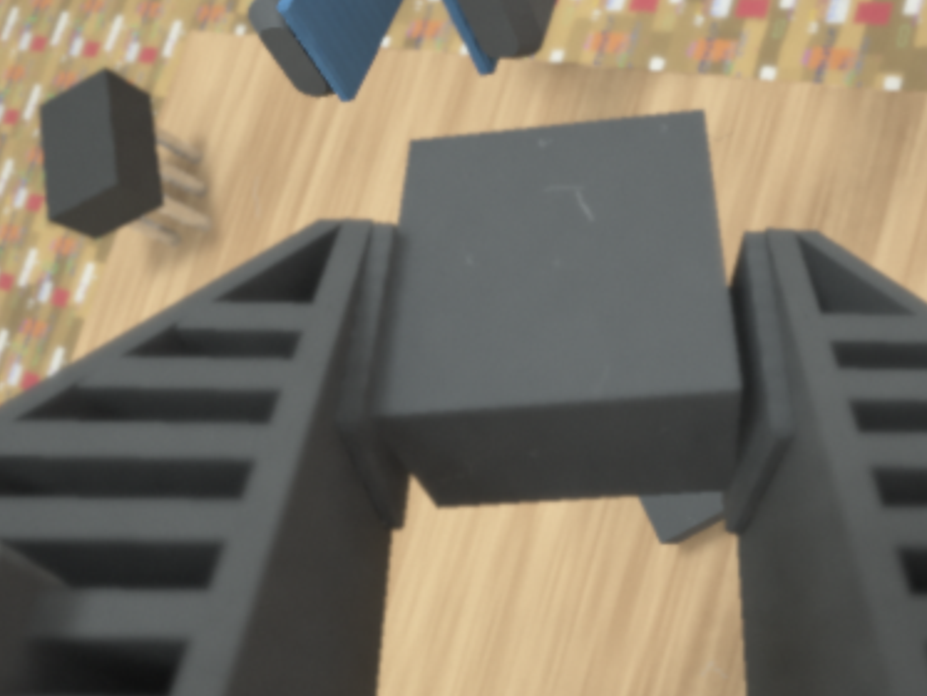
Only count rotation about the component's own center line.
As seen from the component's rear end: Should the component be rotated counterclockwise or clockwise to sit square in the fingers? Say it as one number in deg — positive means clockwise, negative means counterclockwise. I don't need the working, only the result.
9
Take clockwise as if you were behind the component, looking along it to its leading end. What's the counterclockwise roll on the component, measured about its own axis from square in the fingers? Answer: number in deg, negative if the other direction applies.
9
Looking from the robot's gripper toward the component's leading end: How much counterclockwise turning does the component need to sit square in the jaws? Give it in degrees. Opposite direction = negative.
-9
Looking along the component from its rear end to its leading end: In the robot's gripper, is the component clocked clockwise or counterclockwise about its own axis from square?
counterclockwise
